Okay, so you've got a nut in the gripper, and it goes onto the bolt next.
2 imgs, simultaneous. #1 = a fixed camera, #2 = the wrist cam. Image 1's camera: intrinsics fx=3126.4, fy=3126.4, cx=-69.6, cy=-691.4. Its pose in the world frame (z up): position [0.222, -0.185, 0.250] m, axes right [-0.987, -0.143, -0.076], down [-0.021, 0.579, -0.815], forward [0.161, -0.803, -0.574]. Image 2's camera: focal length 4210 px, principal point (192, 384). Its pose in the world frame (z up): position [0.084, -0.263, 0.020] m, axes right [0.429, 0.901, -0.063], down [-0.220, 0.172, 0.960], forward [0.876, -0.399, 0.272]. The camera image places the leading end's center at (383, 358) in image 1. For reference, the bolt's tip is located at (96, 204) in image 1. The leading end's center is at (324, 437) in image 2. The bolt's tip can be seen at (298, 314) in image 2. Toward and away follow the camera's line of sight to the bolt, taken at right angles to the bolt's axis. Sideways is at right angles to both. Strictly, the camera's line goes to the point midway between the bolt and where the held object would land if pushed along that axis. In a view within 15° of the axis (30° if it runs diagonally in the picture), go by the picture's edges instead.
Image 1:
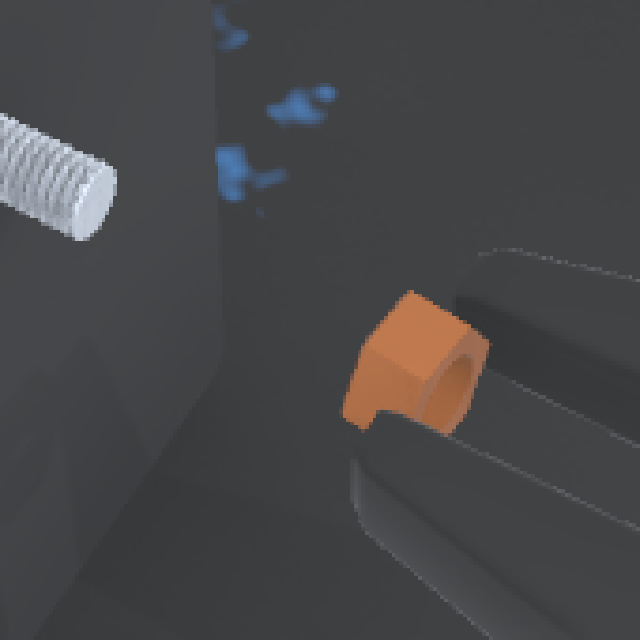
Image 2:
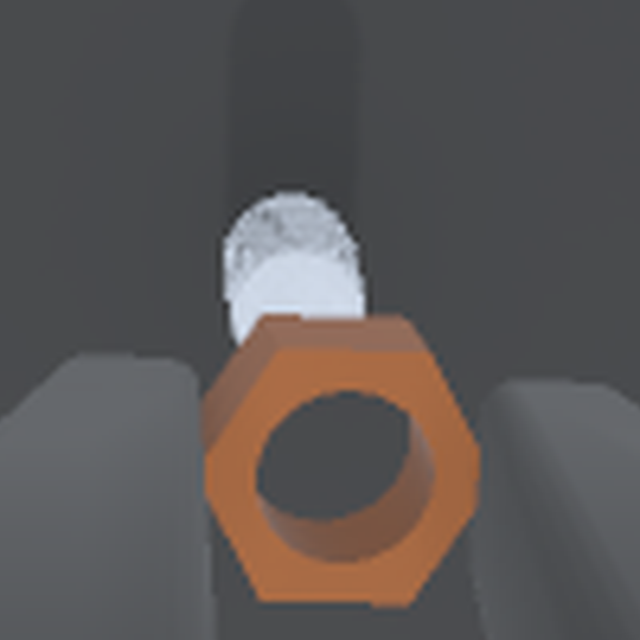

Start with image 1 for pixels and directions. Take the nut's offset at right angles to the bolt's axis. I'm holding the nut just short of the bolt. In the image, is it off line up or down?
down
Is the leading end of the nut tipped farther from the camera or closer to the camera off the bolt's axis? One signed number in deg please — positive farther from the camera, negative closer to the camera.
3
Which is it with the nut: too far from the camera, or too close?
Too far from the camera, 1.2 mm.
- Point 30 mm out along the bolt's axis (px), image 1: (471, 388)
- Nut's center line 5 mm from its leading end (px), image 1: (445, 396)
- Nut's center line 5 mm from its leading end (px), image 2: (344, 476)
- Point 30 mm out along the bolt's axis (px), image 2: (329, 527)
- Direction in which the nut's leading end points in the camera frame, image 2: [-0.12, -0.27, 0.95]
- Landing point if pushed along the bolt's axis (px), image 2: (300, 281)
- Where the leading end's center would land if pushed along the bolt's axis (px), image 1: (97, 216)
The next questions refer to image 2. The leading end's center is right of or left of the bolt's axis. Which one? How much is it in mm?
0.1 mm right
